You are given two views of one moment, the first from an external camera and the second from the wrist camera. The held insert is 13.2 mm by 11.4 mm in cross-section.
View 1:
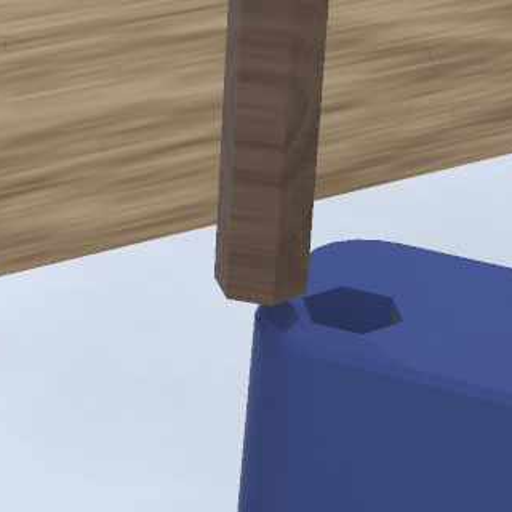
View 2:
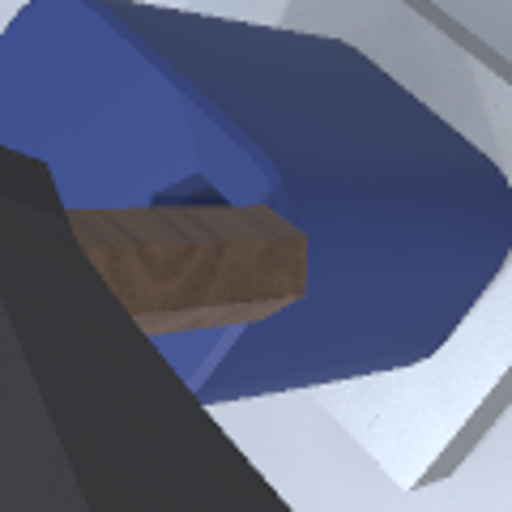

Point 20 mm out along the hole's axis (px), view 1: (367, 176)
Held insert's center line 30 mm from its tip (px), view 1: (273, 79)
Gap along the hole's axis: 3 mm

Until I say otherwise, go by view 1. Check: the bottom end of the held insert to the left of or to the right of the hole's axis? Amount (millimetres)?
Left, 13 mm

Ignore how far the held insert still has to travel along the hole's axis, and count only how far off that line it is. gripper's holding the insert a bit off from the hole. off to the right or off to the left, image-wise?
to the left
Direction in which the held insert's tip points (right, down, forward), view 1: [0.00, 0.87, 0.50]
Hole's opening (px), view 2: (189, 232)
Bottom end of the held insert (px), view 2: (264, 263)
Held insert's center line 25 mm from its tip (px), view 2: (135, 273)
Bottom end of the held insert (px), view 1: (260, 286)
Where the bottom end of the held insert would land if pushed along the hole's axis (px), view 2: (278, 262)

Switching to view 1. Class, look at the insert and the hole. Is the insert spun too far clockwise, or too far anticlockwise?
anticlockwise

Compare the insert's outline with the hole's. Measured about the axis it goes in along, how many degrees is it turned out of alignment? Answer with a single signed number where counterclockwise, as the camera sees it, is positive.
+7 degrees
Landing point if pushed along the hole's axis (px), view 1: (258, 305)
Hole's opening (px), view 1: (352, 309)

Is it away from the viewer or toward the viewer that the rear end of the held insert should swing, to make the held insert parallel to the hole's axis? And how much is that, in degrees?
0 deg
